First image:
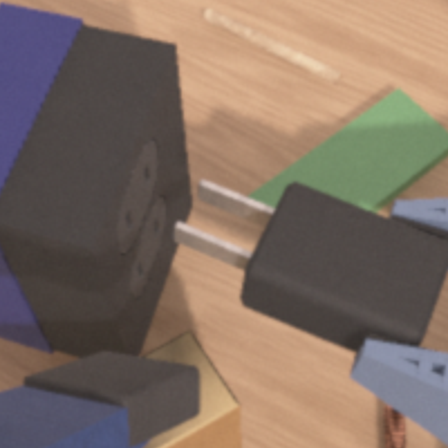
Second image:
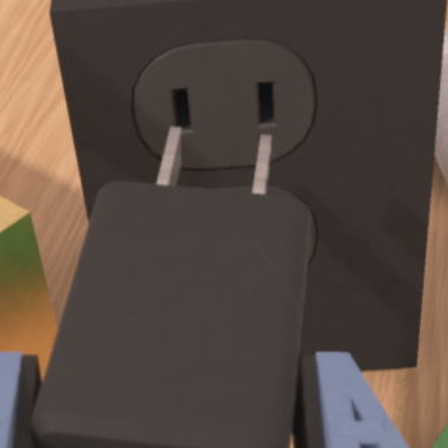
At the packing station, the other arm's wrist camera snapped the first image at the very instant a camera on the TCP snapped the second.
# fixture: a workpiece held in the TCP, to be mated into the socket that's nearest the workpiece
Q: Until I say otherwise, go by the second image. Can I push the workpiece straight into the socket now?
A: Not yet. Tilt the workpiece's rear end 8° right and 3° to the near side, pivoting on its tip. Twist it 6° counterclockwise, as seen from its rear end. Shift the workpiece 0.8 mm right and 1.0 mm to the far side. Then guide it straight in.
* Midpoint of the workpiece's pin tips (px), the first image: (187, 209)
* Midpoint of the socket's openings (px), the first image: (138, 196)
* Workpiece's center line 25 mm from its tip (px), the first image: (289, 252)
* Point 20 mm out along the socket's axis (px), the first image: (222, 217)
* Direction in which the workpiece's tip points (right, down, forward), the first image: [-0.91, -0.36, 0.19]
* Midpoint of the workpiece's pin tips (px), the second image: (220, 147)
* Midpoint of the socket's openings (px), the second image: (224, 108)
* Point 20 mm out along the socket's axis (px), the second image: (227, 186)
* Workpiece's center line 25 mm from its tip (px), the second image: (197, 269)
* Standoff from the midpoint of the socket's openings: 12.0 mm
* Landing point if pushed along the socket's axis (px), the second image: (218, 102)
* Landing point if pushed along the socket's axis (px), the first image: (137, 197)
